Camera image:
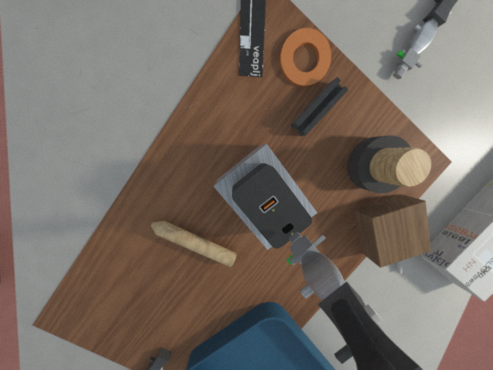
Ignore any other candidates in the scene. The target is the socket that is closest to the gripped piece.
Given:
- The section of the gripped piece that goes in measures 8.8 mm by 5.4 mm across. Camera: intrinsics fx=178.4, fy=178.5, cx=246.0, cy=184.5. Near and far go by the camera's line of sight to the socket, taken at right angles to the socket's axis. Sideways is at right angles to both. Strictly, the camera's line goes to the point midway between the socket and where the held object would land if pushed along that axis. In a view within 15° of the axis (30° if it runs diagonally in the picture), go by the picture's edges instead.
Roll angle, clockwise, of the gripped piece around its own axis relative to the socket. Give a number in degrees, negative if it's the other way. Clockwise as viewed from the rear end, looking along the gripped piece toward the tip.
-4
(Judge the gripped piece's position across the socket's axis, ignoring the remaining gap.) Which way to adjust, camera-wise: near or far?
Near.
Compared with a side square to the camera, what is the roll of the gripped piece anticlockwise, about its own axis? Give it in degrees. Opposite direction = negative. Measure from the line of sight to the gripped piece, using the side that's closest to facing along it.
7
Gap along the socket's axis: 7.4 mm
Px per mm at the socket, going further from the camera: 1.2
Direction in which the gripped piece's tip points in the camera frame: [-0.07, -0.19, 0.98]
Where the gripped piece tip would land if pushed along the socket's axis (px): (291, 232)
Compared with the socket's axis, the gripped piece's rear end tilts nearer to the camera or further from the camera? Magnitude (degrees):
0 degrees
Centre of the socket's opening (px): (287, 228)
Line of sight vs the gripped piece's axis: 33 degrees
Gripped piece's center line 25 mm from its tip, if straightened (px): (308, 256)
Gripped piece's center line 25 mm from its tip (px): (308, 256)
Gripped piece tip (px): (294, 236)
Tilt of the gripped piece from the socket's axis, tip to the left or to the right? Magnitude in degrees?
0 degrees
